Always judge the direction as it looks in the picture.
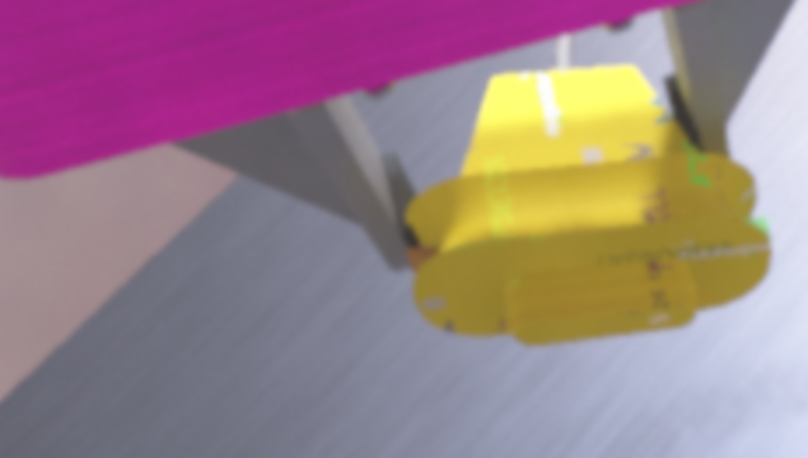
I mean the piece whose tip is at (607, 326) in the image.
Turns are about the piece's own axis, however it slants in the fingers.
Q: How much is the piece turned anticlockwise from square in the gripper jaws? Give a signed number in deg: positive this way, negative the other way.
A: -9.3

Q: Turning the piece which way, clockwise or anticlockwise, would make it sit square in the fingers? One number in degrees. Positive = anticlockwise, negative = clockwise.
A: 9.3
